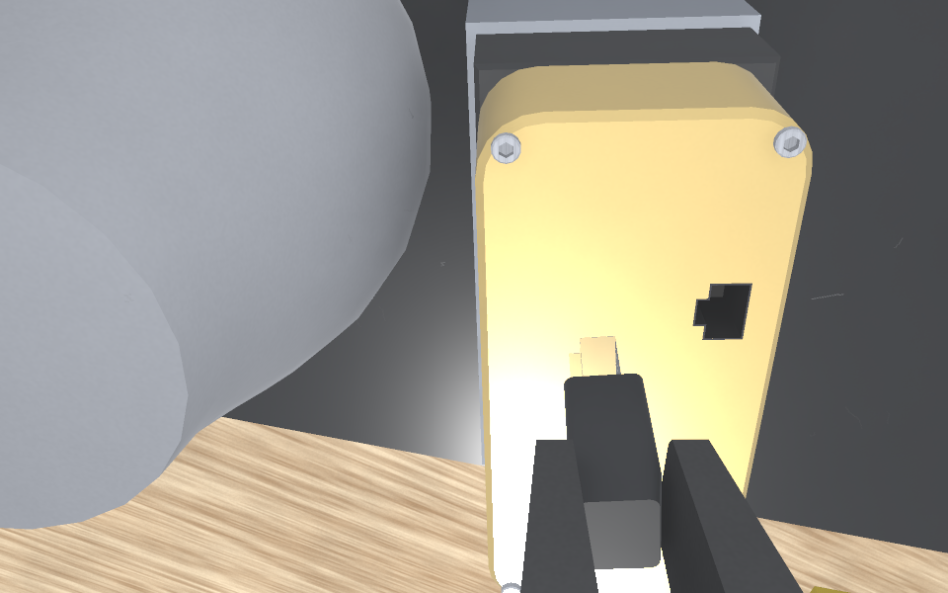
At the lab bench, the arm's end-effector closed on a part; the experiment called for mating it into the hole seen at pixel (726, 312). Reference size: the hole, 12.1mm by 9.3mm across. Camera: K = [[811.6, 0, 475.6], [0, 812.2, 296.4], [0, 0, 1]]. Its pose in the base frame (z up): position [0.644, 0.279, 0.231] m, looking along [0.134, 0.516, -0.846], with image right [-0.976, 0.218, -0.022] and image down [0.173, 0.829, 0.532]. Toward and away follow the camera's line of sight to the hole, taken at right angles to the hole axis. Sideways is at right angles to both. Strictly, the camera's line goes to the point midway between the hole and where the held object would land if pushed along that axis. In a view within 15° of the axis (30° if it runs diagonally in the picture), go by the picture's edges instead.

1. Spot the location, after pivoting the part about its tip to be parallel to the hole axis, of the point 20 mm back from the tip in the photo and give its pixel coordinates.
(610,432)
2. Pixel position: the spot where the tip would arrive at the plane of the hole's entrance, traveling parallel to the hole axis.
(595,346)
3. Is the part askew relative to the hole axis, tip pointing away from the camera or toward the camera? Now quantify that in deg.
3° away
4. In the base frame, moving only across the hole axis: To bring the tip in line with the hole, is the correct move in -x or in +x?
-x
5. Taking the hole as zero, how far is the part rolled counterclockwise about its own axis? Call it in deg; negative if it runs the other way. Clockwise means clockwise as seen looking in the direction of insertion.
5
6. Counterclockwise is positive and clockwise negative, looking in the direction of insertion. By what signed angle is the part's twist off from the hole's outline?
+5°
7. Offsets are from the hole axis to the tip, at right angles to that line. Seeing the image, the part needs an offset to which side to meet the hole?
The right
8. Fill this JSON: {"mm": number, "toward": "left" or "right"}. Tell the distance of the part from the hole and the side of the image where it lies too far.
{"mm": 26, "toward": "left"}
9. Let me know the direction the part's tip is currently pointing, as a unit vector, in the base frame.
[-0.03, 0.05, -1.00]
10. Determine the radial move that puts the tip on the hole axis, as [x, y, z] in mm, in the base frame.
[-25.5, -3.0, 0.0]
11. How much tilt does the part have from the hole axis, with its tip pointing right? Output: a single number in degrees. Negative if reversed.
1
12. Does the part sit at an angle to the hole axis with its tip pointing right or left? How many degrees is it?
1° right
